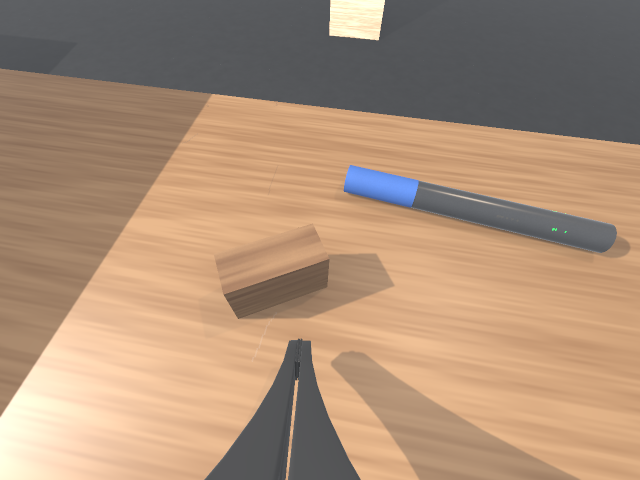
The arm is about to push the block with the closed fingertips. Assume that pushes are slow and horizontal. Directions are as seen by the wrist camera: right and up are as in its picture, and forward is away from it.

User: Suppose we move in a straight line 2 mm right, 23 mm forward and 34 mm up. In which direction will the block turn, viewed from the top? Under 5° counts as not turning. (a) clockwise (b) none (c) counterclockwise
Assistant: c

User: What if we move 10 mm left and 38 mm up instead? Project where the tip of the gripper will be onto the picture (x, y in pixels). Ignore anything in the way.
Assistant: [273, 251]

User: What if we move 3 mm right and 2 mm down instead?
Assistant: [308, 352]
